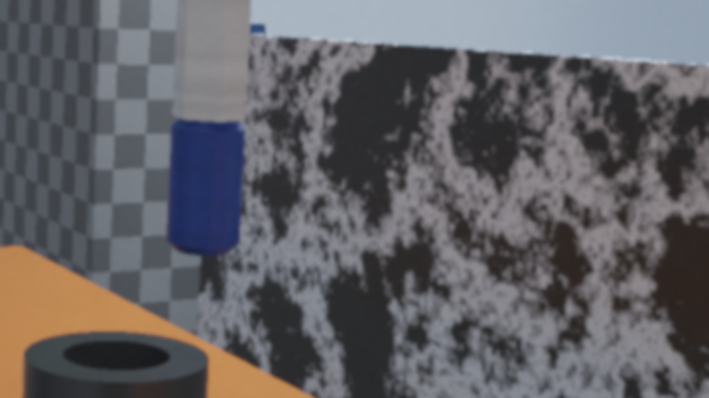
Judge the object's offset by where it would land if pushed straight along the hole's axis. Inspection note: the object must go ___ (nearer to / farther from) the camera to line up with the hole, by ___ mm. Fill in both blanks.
Nearer to, 2.7 mm
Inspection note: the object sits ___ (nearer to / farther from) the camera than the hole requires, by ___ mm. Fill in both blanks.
Farther from, 2.7 mm
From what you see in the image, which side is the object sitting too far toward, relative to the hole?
The right
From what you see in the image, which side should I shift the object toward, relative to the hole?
The left
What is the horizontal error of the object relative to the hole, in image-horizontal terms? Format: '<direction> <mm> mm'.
right 8.5 mm
